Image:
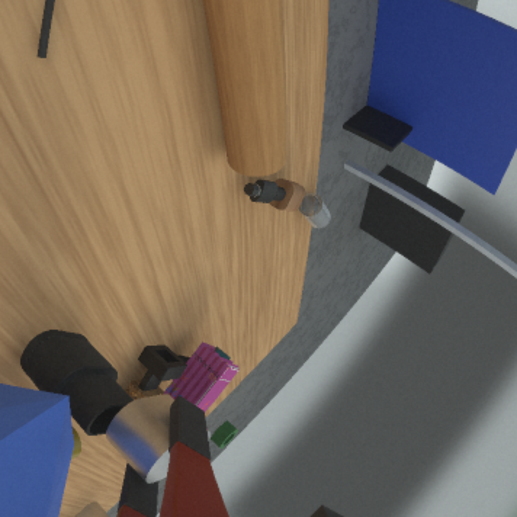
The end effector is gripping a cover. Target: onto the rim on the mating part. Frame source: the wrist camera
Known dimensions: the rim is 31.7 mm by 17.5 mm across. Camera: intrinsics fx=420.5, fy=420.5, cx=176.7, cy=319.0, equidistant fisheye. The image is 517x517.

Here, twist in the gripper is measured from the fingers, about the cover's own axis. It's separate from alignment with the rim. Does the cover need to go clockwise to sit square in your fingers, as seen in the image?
Yes

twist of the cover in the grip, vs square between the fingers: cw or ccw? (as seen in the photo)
ccw

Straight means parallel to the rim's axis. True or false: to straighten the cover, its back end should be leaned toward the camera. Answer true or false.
false

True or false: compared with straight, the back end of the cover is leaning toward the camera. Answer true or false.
true

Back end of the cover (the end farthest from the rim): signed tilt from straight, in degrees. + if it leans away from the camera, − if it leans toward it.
-3°

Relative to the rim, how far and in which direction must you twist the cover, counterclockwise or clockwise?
Twist it 7° clockwise.

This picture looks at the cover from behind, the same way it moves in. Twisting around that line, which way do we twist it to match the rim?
Clockwise.

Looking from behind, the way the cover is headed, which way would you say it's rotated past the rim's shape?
Counterclockwise.

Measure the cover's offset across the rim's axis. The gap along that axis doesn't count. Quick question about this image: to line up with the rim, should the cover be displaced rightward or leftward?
It should be displaced leftward.

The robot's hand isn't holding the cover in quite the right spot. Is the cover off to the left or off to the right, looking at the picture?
It's off to the right.

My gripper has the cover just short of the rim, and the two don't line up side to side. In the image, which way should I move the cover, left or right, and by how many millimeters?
Left, 8.7 mm
